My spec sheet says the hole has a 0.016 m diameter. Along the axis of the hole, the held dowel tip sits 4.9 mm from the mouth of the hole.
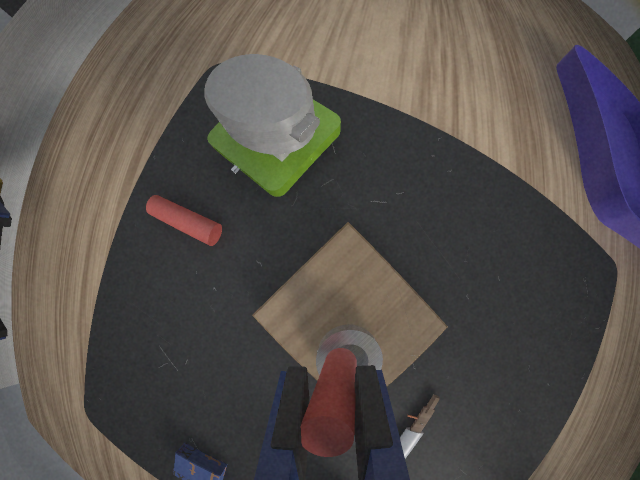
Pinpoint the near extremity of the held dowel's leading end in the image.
(339, 348)
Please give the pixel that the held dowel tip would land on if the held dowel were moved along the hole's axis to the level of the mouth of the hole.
(340, 358)
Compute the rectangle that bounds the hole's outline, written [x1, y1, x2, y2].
[330, 344, 368, 378]
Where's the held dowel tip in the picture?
(340, 362)
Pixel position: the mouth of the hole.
(349, 362)
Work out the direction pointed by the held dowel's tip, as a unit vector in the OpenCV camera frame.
[0.13, 0.06, 0.99]
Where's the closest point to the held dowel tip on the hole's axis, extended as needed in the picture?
(350, 366)
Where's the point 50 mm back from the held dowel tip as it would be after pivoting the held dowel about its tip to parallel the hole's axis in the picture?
(345, 434)
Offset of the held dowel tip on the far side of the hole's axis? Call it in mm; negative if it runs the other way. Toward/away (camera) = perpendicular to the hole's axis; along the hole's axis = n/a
-2.1
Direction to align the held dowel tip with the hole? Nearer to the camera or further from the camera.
further
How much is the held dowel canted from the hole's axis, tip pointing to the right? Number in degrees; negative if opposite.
5
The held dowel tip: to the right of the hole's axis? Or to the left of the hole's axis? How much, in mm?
left, 3.6 mm
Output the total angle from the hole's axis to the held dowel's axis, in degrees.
5°
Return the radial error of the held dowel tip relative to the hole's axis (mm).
4.2 mm
